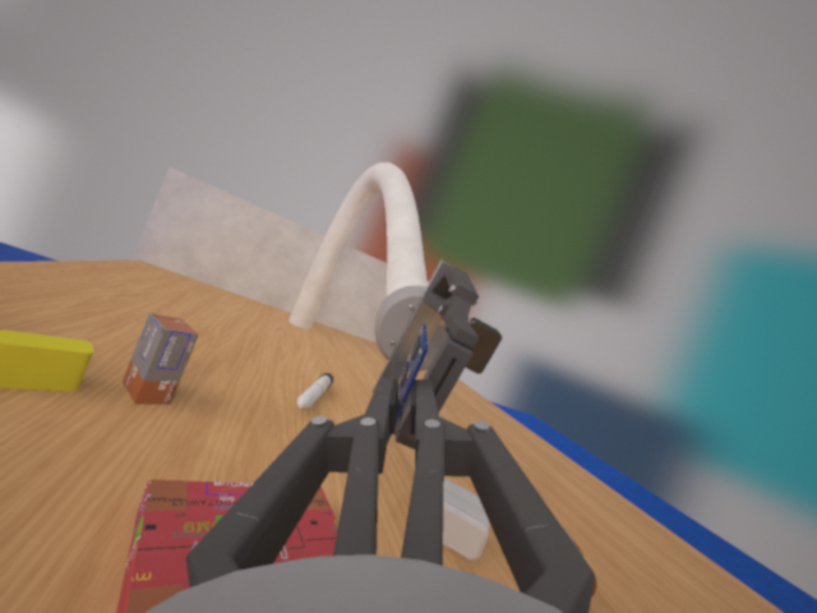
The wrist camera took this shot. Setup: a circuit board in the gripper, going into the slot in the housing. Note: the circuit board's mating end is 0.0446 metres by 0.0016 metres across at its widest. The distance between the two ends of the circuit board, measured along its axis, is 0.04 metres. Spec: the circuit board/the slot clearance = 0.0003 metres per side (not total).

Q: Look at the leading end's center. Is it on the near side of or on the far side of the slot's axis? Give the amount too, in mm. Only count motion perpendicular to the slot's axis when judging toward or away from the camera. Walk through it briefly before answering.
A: Leading end at (408, 362), slot at (433, 395)
Gap along the axis ≈ 1.8 mm
Pushed straight in, it lands at (408, 361)
Its miss has a component of 25.7 px to the near side
Scale that way ≈ 1.85 px/mm
Offset = 25.7 / 1.85 = 13.9 mm
Answer: 13.9 mm to the near side
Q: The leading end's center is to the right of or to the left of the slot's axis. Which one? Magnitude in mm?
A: 16.8 mm left
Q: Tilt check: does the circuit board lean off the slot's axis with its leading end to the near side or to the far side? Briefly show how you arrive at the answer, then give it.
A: If it were straight, the circuit board would be seen about 18° from end-on
It's seen about 21° from end-on
Its back end leans 21 - 18 = 3° to the far side, so its leading end points to the near side
Answer: Near side
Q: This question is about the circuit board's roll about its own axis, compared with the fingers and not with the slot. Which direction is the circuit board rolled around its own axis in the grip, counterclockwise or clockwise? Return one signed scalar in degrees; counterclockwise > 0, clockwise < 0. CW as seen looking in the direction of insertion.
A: -21
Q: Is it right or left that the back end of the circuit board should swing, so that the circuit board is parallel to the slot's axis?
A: Left
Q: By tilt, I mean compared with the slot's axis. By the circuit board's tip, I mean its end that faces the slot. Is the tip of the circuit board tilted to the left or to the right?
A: The tip is tilted to the left.
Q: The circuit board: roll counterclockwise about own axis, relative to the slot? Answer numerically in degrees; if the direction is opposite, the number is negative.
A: 6
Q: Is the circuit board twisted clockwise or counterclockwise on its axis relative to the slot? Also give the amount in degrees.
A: 6° counterclockwise
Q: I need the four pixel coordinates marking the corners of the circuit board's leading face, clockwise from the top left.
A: (422, 323), (425, 324), (394, 400), (391, 399)
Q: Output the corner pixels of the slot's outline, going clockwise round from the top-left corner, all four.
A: (453, 357), (456, 359), (415, 431), (412, 429)
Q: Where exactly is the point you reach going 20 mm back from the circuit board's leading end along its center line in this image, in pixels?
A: (406, 378)
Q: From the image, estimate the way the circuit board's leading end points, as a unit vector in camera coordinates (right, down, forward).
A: [0.03, -0.20, 0.98]
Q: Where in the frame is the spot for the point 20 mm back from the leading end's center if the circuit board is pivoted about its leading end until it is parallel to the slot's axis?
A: (403, 375)
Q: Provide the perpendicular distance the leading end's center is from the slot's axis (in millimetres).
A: 21.8
